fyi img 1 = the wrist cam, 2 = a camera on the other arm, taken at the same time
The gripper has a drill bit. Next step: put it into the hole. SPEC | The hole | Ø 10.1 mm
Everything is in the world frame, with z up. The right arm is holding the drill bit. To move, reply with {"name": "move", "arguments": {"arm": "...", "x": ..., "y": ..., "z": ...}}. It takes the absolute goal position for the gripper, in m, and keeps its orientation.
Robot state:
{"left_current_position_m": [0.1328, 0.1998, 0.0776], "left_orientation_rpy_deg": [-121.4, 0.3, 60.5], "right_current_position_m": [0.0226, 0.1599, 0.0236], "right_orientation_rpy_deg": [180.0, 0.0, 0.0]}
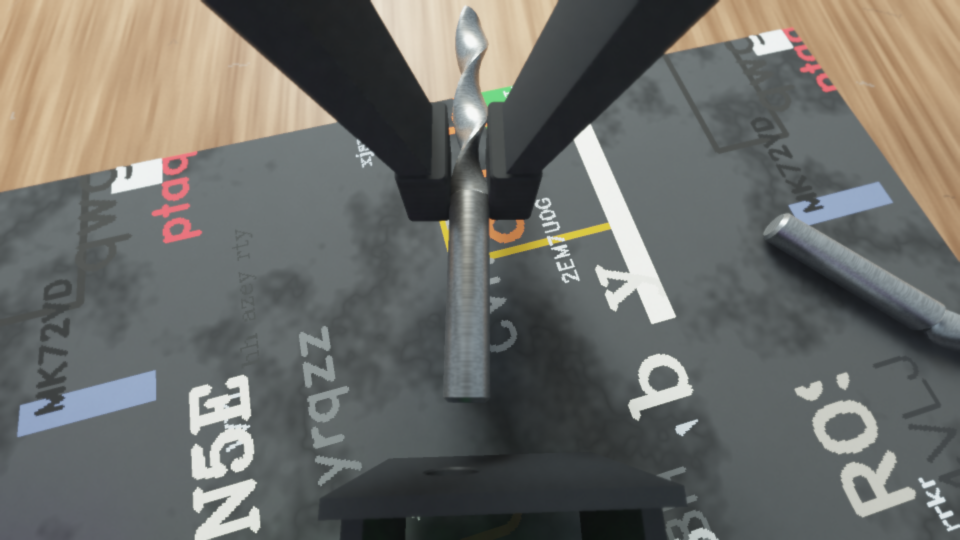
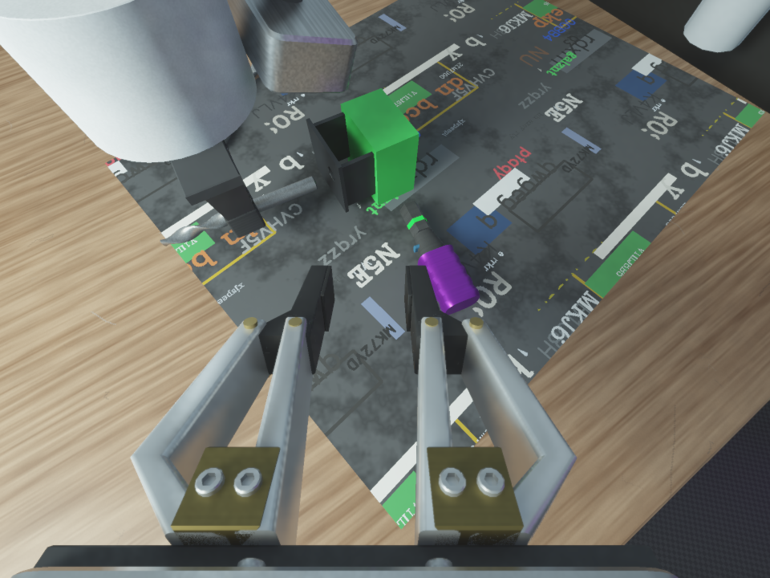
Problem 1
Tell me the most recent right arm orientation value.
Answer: [180.0, 0.0, 0.0]
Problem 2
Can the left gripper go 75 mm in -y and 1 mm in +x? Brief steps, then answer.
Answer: Now at [0.1328, 0.1998, 0.0776]
Move by [0.0010, -0.0750, 0.0000]
x: 0.1328 + 0.0010 = 0.1338
y: 0.1998 - 0.0750 = 0.1248
z: 0.0776 + 0.0000 = 0.0776
So: {"name": "move", "arguments": {"arm": "left", "x": 0.1338, "y": 0.1248, "z": 0.0776}}
